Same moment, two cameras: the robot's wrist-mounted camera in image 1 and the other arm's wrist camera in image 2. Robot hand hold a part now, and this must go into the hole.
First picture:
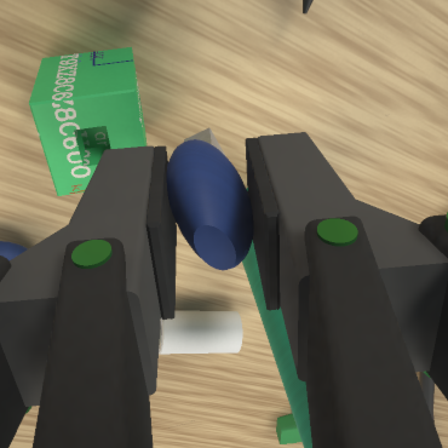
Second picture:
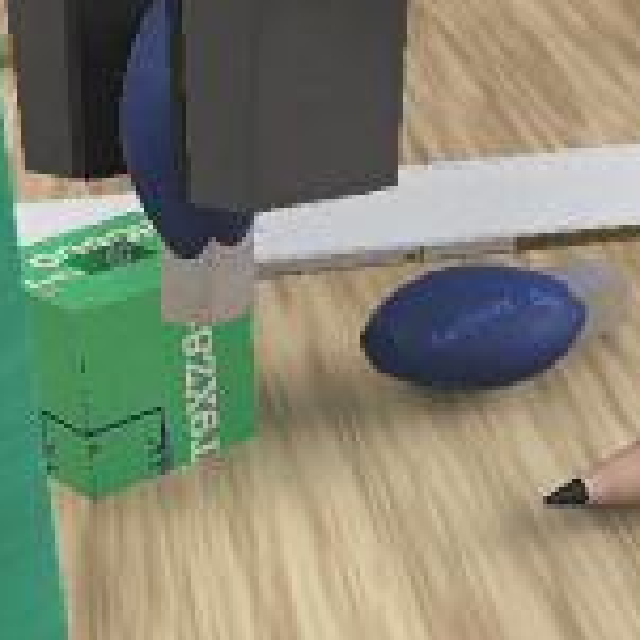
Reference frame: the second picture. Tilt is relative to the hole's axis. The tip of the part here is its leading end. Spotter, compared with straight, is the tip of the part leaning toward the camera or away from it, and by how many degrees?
Toward the camera, 9°
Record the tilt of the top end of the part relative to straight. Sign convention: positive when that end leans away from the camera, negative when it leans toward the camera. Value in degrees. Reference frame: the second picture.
9°
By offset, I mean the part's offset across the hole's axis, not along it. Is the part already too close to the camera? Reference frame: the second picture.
Yes
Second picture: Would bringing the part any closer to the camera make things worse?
Yes
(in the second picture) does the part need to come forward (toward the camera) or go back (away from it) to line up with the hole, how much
back, 21 mm
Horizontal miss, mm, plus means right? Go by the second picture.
10 mm
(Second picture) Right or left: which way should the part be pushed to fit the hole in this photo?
It should be pushed to the left.
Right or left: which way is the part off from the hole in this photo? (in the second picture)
It's off to the right.
